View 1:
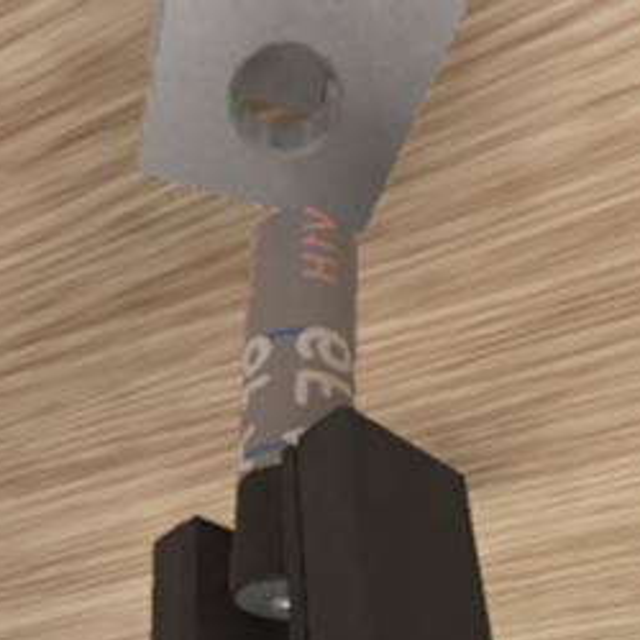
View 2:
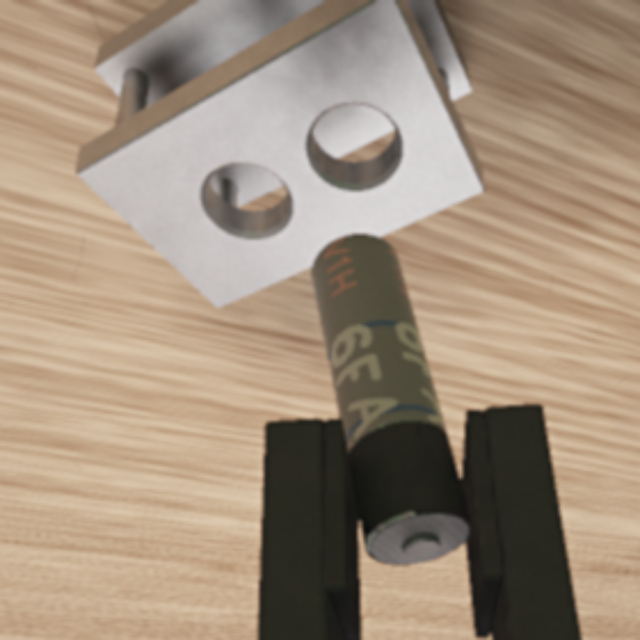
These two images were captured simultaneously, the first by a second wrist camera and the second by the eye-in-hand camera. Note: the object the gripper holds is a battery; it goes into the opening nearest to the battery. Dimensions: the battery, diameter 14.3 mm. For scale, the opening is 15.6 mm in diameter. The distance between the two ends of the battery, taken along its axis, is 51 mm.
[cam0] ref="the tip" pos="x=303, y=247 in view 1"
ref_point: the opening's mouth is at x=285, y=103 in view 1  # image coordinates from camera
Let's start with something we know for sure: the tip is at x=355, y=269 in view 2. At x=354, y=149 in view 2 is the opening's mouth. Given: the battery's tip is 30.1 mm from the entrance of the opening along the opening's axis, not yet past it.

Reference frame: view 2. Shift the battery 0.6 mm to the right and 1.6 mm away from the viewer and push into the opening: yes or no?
No. Swing the battery's rear end 8.1° to the left and 3.4° away from the viewer, pivoting on its tip. Then make that move, and guide it straight in.

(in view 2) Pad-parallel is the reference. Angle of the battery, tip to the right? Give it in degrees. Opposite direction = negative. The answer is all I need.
-8.3
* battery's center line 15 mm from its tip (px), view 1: x=301, y=341
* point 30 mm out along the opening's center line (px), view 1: x=292, y=242
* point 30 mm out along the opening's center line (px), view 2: x=359, y=276
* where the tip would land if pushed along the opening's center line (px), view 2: x=350, y=141
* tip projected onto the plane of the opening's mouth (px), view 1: x=296, y=108
